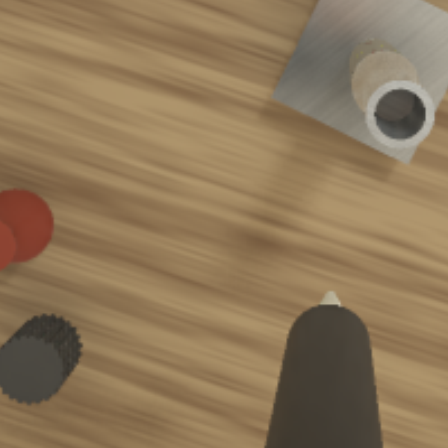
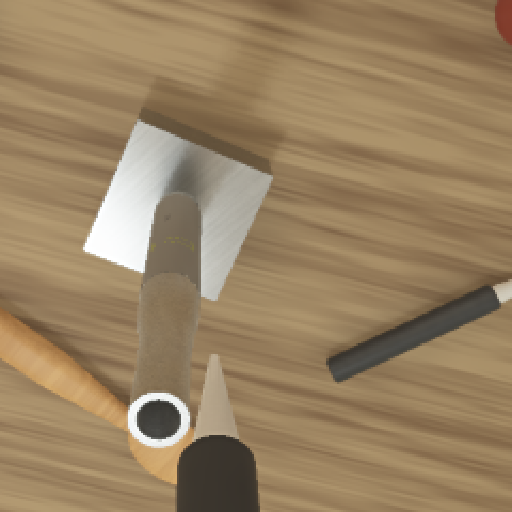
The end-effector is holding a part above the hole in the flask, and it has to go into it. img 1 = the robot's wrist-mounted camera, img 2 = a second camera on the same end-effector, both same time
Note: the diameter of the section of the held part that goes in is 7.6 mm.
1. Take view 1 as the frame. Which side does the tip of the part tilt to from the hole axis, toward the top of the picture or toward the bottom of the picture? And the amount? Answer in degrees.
5° down
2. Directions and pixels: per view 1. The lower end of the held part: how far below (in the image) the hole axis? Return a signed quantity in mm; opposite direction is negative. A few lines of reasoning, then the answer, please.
Tip at (330, 295), hole at (400, 114)
Gap along the axis ≈ 25.0 mm
Pushed straight in, it lands at (332, 252)
Its miss has a component of 138.2 px toward the bottom of the picture
Scale that way ≈ 5.37 px/mm
Offset = 138.2 / 5.37 = 25.7 mm
Final answer: 25.7
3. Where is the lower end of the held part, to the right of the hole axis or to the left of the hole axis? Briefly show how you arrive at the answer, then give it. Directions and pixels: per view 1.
Tip at (330, 295), hole at (400, 114)
Gap along the axis ≈ 25.0 mm
Pushed straight in, it lands at (332, 252)
Its miss has a component of 67.0 px to the left
Scale that way ≈ 5.46 px/mm
Offset = 67.0 / 5.46 = 12.3 mm
Final answer: left
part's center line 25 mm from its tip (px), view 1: (328, 340)
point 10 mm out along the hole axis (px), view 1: (403, 121)
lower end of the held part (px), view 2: (214, 358)
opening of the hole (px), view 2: (158, 419)
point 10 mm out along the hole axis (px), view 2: (156, 447)
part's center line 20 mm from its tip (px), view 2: (215, 432)
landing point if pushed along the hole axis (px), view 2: (212, 299)
